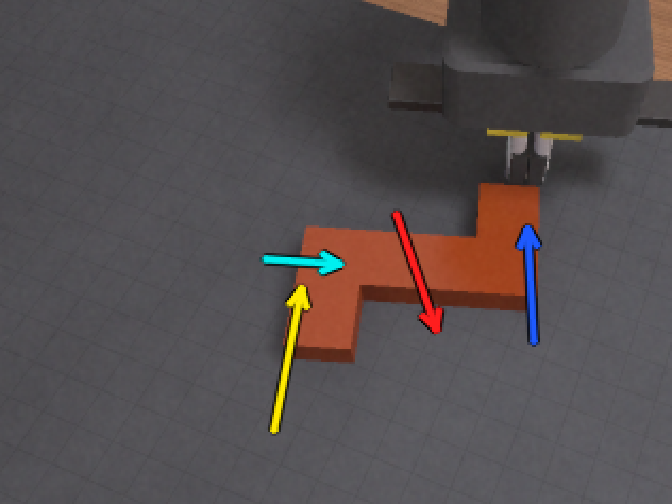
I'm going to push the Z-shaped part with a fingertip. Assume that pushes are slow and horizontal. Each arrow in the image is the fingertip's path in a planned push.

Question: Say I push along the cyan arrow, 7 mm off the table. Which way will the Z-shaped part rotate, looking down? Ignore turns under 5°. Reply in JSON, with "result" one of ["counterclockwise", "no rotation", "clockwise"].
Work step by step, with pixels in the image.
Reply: The push goes from (265, 259) to (339, 264).
In the image, it goes mostly right.
The center of mass is at (419, 269).
The push's line passes through the center of mass.
Pushing right, through the center of mass, slides it with almost no turn.
Answer: {"result": "no rotation"}
